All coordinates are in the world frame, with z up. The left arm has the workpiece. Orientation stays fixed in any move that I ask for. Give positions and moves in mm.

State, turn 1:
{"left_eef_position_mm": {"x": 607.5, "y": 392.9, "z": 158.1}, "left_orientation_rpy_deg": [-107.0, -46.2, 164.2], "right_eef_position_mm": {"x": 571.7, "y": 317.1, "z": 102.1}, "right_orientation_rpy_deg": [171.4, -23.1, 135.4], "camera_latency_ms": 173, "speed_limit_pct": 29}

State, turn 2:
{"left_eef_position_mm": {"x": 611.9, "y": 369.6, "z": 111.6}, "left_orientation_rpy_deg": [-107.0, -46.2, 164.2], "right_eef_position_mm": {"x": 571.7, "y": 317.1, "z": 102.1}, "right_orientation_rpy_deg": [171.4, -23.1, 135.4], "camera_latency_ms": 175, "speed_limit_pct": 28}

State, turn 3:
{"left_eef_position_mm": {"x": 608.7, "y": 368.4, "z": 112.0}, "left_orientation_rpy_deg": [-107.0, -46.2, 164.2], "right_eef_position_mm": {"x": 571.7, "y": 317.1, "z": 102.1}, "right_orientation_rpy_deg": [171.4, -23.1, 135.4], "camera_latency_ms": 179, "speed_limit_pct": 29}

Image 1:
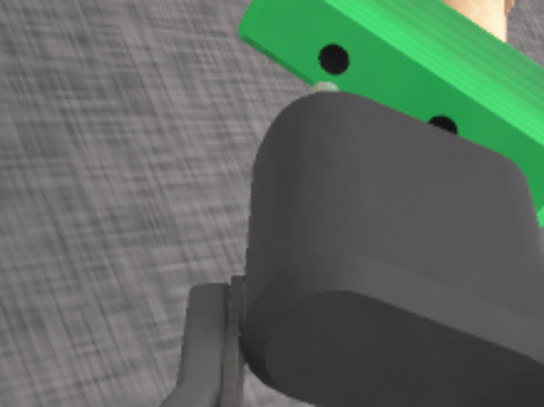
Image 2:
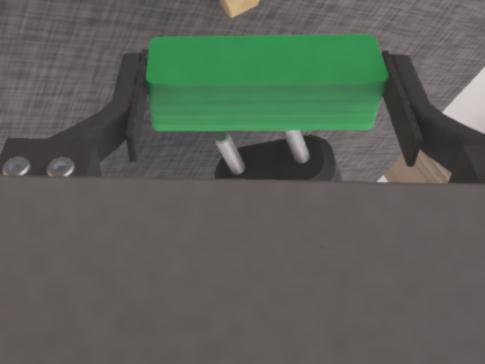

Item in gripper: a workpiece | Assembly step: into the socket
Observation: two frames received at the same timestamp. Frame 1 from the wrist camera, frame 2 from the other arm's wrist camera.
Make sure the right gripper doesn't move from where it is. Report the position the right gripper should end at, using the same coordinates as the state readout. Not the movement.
{"x": 571.7, "y": 317.1, "z": 102.1}
